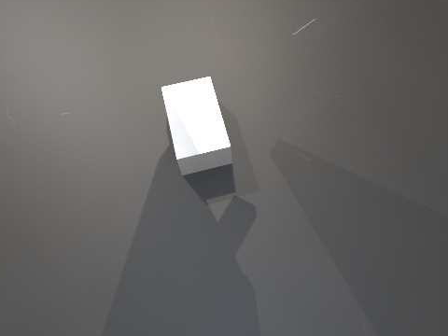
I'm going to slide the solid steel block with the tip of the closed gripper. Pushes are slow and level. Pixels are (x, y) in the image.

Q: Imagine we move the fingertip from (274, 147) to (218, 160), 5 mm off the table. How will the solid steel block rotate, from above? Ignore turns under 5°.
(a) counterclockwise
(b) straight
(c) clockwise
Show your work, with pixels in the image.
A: In the image, it goes mostly left.
The center of mass is at (196, 124). Projected to the push's height, it's at (197, 128).
The push's line passes below the center of mass.
Pushing left, below the center of mass, turns it clockwise.
Answer: c
